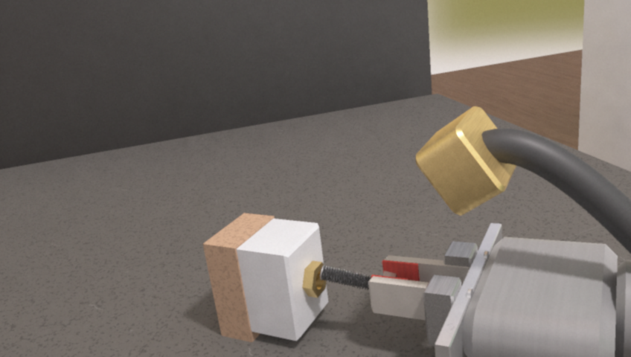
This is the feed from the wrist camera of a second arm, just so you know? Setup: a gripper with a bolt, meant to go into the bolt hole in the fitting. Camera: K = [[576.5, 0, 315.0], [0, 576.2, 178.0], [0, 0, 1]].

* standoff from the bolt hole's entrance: 0.4 cm
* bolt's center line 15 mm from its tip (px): (351, 278)
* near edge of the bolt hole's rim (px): (316, 279)

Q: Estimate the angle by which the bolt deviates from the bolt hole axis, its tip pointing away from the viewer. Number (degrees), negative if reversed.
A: -18

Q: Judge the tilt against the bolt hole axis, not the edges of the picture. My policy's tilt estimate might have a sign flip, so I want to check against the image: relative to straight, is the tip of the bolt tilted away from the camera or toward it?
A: The tip is tilted toward the camera.
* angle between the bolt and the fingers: 20°
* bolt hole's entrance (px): (320, 279)

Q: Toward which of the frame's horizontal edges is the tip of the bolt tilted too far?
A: Toward the top edge
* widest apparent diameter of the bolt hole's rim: 19 px
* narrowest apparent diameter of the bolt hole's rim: 8 px
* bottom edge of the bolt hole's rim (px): (318, 289)
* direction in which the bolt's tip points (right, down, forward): [-0.97, -0.19, 0.18]
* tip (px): (321, 272)

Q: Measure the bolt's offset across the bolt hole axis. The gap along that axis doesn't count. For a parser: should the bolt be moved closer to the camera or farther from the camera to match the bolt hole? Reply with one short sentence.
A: It should be moved farther from the camera.

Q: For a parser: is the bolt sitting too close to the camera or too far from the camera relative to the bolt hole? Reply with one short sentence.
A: It is too close to the camera.
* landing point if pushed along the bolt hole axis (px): (314, 271)
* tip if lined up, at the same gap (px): (327, 280)
